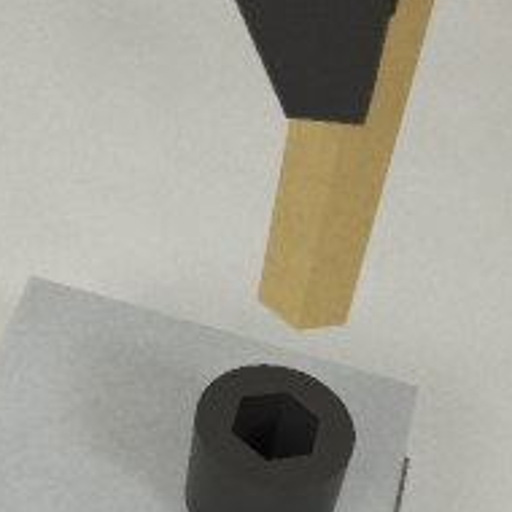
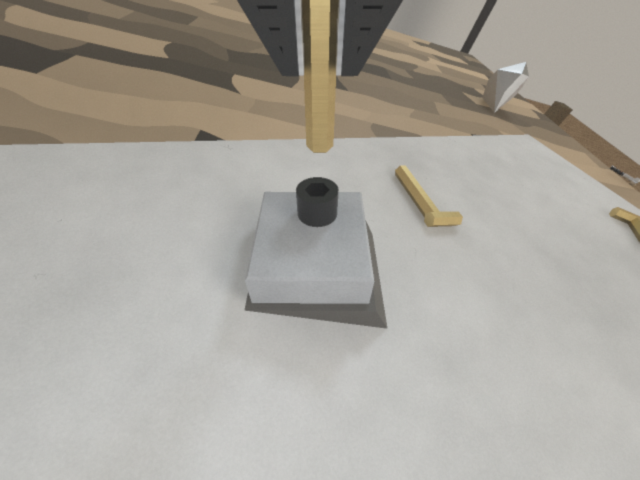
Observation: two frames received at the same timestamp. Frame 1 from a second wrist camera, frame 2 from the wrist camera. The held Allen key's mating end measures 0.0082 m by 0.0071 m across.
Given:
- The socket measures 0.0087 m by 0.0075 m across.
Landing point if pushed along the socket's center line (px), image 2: (319,189)
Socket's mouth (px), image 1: (276,425)
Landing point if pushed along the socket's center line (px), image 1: (274,432)
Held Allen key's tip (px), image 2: (319,147)

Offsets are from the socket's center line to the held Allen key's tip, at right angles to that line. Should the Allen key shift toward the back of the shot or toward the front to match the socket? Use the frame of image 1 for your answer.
Toward the back

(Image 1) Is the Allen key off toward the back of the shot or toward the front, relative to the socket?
Toward the front
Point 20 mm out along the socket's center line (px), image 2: (316,134)
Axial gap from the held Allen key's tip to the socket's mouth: 16 mm
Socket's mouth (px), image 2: (317,189)
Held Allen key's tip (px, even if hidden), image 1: (305,299)
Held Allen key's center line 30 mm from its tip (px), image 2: (320,27)

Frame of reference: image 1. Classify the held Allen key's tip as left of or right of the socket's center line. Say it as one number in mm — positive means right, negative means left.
0
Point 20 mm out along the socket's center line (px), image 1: (316,248)
